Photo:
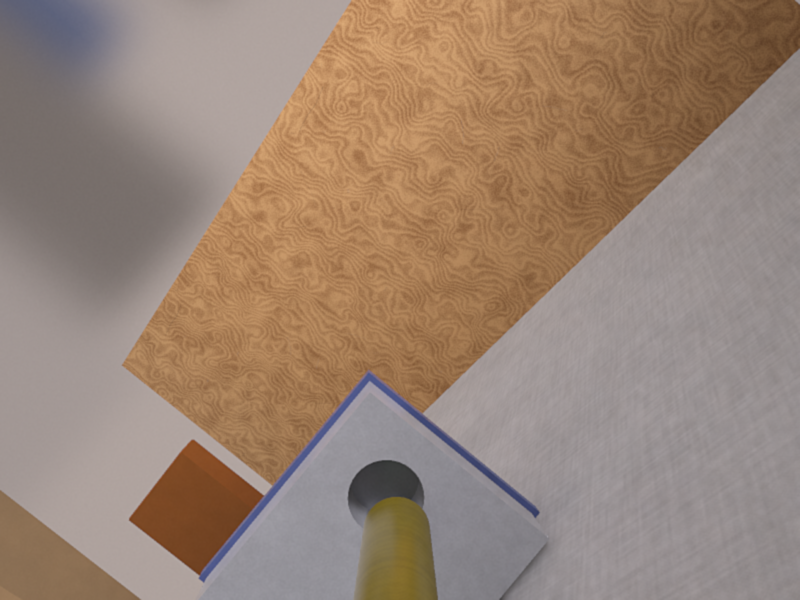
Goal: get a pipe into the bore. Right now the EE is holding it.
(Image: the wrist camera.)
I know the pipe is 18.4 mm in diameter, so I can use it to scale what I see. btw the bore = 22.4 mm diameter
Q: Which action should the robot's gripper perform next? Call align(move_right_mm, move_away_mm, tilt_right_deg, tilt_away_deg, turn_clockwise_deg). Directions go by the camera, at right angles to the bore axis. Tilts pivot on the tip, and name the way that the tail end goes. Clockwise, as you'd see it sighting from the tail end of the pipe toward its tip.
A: align(-2.0, -5.4, 3, -1, 0)
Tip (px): [396, 529]
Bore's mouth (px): [386, 497]
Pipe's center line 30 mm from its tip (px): [395, 577]
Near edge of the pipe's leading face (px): [393, 497]
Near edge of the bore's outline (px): [381, 460]
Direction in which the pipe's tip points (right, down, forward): [0.01, -0.05, 1.00]
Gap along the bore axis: 11.7 mm
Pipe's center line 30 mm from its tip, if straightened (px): [402, 575]
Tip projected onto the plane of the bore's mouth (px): [394, 515]
